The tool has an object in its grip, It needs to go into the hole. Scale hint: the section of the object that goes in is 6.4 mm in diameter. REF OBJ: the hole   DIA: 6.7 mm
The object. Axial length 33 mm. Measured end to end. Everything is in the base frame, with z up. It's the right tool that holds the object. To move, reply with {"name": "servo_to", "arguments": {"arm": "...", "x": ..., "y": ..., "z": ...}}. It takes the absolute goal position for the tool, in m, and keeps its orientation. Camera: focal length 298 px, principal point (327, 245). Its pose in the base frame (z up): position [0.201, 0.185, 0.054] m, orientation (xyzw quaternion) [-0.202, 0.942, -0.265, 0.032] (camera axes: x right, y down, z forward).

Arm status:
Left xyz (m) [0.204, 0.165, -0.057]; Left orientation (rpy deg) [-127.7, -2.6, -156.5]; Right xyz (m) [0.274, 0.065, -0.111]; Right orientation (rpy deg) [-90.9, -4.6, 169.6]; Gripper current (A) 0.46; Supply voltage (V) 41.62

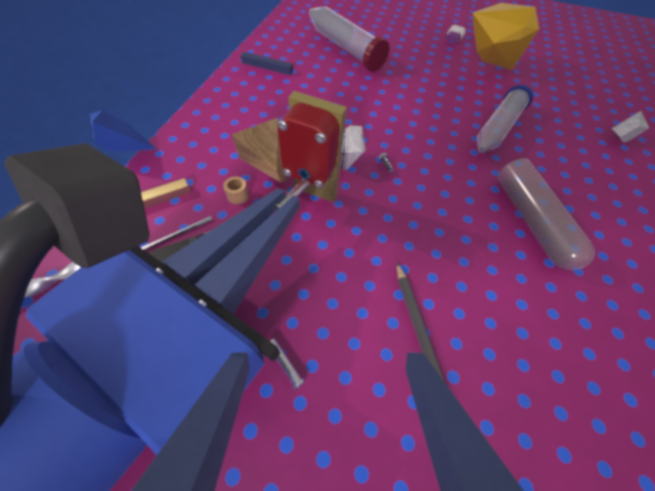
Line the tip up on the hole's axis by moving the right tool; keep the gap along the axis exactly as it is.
{"name": "servo_to", "arguments": {"arm": "right", "x": 0.277, "y": 0.065, "z": -0.106}}
